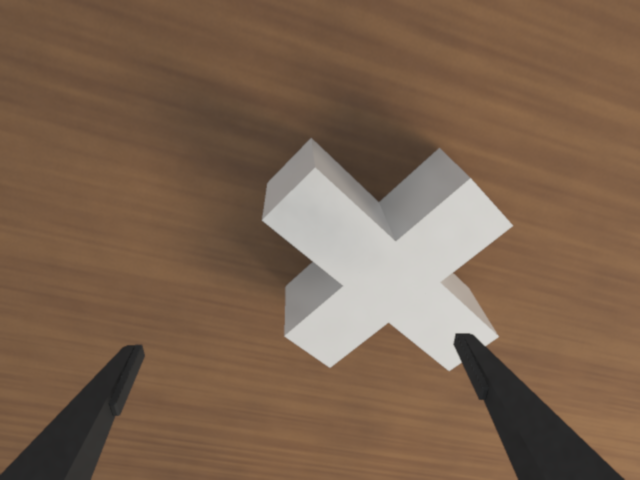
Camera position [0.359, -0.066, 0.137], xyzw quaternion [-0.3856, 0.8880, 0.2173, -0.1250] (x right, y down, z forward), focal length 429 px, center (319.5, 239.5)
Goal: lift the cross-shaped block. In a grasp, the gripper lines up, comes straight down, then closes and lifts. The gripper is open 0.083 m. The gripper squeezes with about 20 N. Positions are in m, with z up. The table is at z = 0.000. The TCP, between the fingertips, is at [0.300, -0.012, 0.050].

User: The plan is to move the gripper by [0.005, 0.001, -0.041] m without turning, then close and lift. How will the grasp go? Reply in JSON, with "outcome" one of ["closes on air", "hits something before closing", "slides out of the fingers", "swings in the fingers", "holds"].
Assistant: {"outcome": "hits something before closing"}
